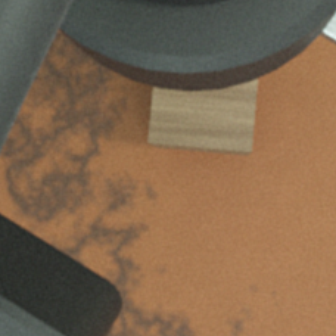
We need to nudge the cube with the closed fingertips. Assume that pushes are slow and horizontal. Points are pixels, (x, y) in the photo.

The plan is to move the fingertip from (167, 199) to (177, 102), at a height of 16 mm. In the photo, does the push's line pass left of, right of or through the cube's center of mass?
Left of it

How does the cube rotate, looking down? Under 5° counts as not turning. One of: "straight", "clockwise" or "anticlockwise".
clockwise
